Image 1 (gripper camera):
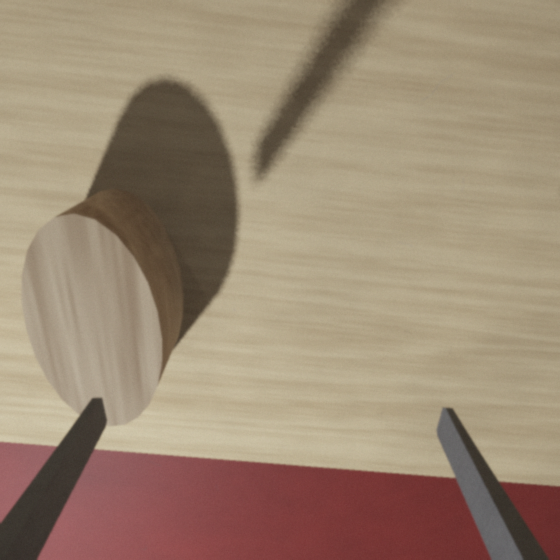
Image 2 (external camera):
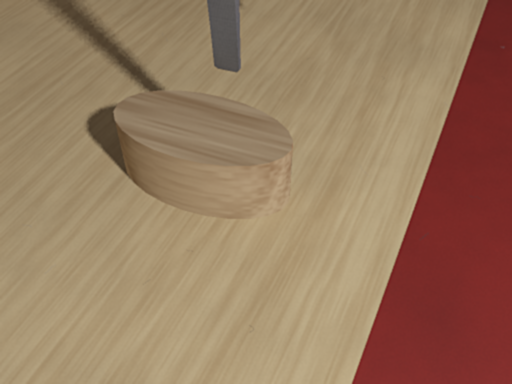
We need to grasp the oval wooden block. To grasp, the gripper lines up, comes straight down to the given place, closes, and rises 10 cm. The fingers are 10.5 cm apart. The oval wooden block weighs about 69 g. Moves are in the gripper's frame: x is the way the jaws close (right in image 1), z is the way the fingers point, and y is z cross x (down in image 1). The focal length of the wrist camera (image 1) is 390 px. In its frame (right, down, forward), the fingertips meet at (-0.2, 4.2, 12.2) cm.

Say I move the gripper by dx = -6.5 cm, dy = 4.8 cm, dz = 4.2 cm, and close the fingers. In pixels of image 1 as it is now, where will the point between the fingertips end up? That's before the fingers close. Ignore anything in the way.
(132, 419)

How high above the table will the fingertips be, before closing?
1.8 cm

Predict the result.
The fingers miss it, and close on air.
